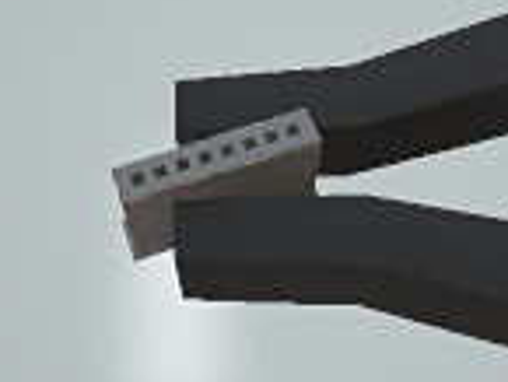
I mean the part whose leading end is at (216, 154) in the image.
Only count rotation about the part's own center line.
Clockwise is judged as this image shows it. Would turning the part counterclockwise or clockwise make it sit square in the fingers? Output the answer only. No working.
clockwise
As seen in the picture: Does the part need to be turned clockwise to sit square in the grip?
yes
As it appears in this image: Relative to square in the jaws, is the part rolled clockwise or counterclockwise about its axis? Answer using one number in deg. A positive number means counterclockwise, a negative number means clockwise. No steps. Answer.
+18
